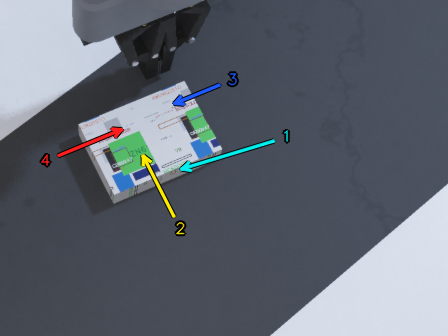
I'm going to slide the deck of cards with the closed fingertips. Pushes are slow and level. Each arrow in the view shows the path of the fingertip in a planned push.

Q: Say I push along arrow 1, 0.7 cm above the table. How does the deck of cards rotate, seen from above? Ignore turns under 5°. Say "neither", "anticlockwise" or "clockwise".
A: clockwise
